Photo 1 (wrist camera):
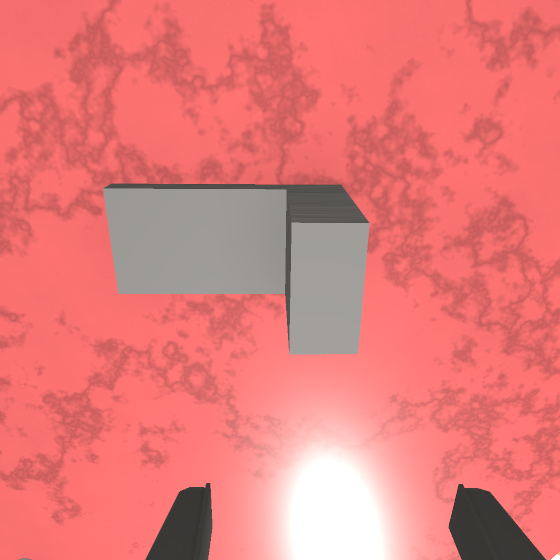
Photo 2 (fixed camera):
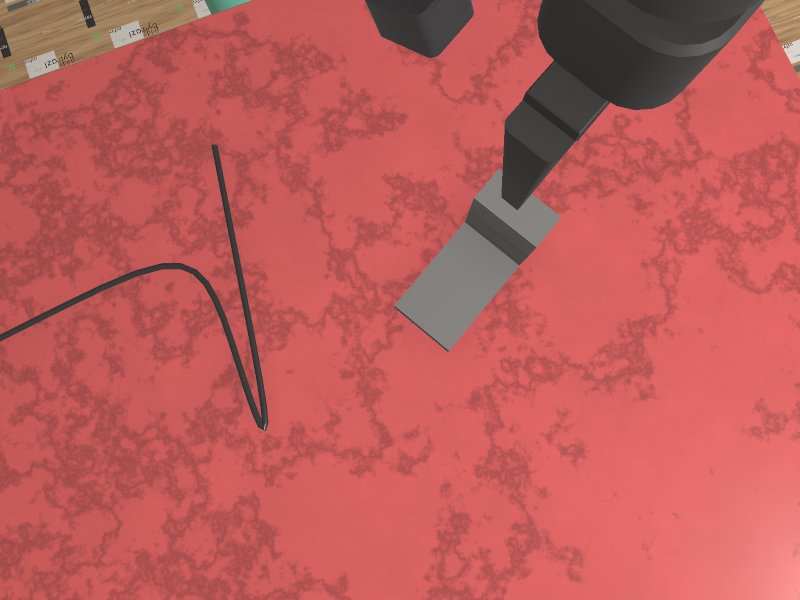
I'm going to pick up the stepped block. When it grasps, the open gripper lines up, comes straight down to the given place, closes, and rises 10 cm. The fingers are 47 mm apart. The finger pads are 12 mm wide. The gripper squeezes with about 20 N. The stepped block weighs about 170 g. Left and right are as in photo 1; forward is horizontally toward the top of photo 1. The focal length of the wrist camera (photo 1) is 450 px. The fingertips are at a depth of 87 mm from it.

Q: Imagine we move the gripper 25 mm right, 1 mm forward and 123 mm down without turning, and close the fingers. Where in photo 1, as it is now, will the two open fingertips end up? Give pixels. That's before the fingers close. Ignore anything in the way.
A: [301, 268] and [406, 269]

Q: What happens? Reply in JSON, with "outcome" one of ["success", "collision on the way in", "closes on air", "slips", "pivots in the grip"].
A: {"outcome": "collision on the way in"}

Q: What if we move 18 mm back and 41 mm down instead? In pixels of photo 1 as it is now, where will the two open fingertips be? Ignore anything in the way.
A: [233, 432] and [393, 433]

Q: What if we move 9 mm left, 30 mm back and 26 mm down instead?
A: [197, 505] and [369, 506]
